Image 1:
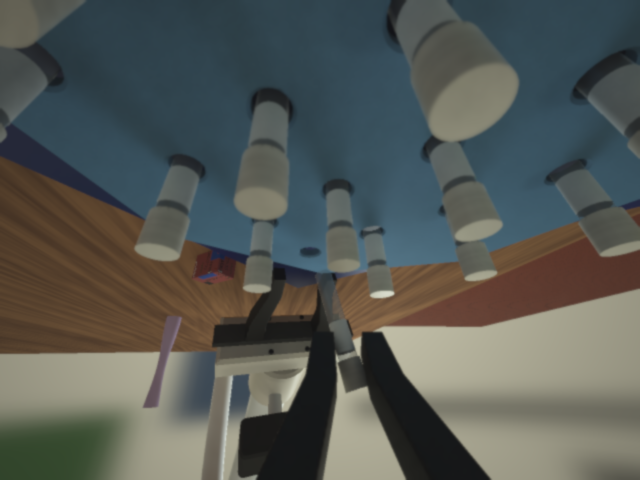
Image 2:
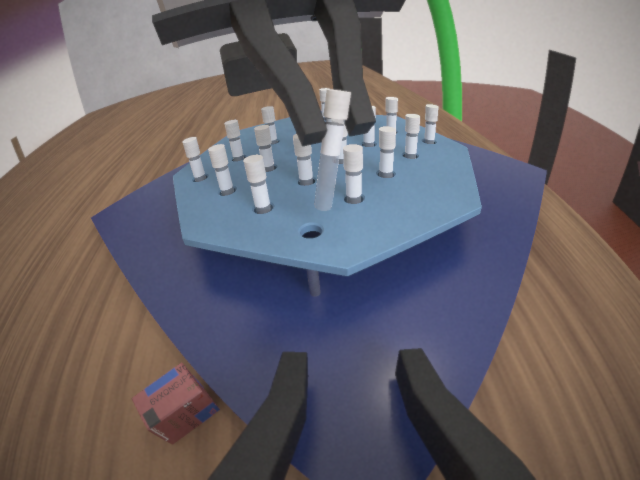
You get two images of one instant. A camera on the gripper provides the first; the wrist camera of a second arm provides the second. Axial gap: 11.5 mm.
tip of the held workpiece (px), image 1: (322, 273)
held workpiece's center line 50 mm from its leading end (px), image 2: (338, 94)
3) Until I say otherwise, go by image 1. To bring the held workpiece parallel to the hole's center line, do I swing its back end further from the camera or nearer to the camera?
further
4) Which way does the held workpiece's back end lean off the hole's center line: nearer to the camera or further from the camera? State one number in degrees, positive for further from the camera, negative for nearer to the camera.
-5
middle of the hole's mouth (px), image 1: (309, 252)
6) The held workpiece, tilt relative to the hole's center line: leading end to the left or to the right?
left
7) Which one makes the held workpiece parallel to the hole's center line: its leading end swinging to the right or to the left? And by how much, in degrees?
right, 13°
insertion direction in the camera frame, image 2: [0.07, 0.77, 0.64]
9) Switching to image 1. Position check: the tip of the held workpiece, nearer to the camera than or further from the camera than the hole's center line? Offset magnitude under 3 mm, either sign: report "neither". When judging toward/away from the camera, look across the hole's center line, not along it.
neither
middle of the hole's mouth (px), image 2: (310, 230)
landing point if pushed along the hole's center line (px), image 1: (321, 252)
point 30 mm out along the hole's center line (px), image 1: (310, 310)
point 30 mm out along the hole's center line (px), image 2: (304, 173)
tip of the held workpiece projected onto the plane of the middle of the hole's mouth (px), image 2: (324, 227)
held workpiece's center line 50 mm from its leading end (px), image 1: (356, 385)
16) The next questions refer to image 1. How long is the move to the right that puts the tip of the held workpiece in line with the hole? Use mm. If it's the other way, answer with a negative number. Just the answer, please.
-6.4
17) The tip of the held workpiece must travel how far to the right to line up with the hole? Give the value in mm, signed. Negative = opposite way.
-6.4
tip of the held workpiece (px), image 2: (322, 207)
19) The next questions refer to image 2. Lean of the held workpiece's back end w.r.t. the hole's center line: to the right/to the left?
right
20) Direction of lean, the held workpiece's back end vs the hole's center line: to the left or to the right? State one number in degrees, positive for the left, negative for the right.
-12
